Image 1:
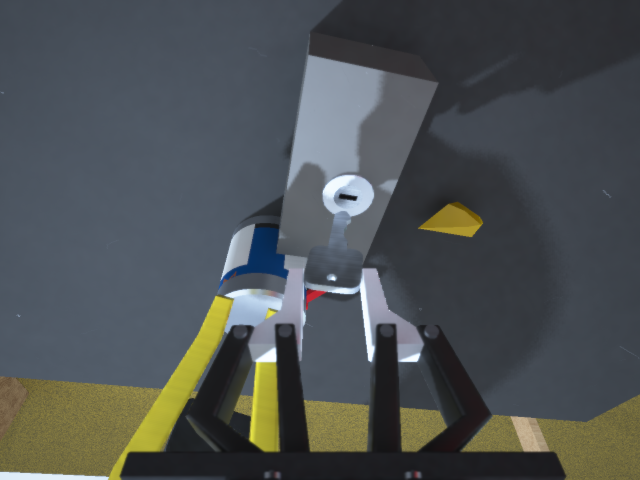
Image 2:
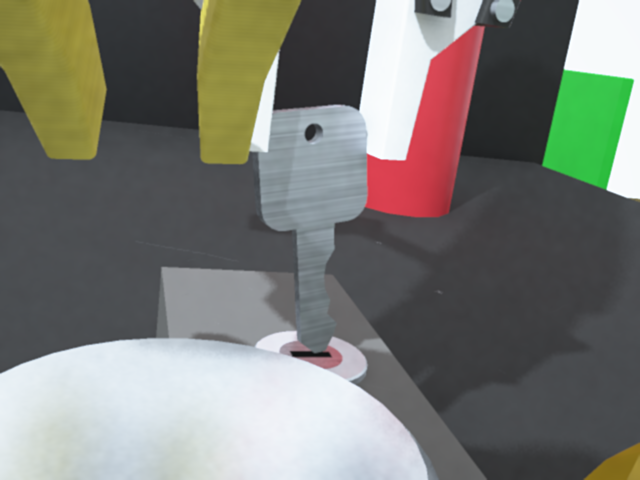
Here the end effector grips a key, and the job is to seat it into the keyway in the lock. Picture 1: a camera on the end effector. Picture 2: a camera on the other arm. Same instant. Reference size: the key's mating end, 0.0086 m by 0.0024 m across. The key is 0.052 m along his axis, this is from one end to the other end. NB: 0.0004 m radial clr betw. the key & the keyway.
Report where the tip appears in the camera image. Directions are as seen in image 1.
(343, 213)
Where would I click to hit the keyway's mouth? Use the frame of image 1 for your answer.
(348, 197)
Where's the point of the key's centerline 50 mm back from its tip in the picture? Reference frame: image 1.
(330, 286)
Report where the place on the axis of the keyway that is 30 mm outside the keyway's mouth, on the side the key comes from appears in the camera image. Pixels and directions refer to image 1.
(352, 237)
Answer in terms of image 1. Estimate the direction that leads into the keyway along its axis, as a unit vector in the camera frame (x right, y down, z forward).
[0.00, -0.68, 0.73]
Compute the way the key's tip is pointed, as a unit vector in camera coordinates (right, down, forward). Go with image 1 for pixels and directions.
[0.16, -0.64, 0.75]
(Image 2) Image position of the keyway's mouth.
(310, 354)
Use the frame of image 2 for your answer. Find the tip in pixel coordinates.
(317, 349)
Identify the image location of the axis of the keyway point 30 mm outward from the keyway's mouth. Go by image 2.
(329, 227)
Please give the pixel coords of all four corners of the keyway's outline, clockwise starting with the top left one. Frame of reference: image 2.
(289, 351), (328, 351), (332, 357), (292, 357)
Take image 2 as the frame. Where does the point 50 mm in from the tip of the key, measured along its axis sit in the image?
(309, 116)
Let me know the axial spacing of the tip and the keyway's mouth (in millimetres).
4.5 mm
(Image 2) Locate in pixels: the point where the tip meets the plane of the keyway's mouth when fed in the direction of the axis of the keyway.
(315, 368)
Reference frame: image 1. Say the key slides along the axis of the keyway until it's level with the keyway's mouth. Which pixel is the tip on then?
(343, 207)
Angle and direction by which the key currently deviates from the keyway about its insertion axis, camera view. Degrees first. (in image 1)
11° counterclockwise
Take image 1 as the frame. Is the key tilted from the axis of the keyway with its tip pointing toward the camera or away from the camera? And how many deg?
away, 4°
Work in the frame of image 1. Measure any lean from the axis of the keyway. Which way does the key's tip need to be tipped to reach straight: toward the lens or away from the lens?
Toward the lens, by 4°.
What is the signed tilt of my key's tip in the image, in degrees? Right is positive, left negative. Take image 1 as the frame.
9°
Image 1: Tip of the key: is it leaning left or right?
Right.
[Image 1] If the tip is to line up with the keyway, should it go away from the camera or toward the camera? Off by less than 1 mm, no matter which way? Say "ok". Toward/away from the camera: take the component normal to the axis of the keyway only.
toward
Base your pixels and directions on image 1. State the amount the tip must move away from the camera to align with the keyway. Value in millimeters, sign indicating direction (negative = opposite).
-6.2
